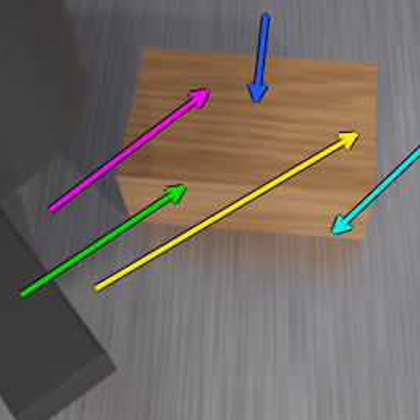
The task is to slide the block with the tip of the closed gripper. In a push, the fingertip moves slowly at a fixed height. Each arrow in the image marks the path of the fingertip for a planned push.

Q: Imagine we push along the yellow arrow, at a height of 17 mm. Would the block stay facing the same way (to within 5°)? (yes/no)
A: no
